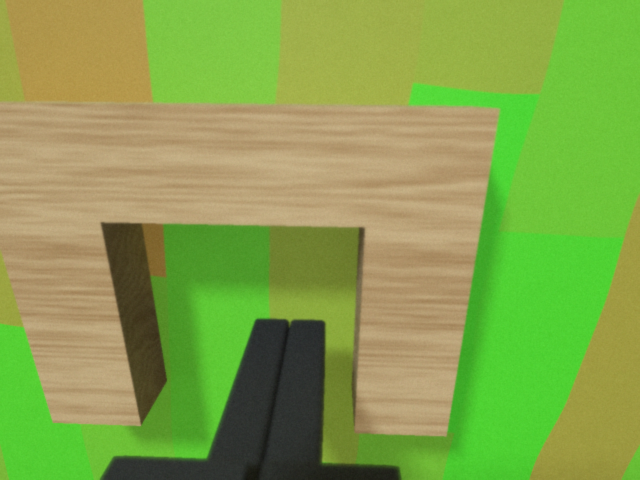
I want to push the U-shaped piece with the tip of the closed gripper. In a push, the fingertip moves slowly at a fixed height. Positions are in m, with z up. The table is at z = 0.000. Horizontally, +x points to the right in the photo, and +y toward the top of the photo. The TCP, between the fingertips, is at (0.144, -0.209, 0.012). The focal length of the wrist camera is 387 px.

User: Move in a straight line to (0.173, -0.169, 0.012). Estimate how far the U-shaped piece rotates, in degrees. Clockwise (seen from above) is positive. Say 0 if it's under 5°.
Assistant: -20
